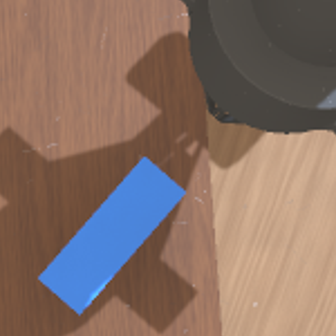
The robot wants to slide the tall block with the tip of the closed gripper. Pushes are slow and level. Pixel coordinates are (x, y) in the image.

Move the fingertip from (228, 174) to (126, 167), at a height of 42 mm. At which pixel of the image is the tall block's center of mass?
(108, 239)

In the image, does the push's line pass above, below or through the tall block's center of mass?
Above it

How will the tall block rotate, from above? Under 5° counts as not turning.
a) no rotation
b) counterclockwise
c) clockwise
b
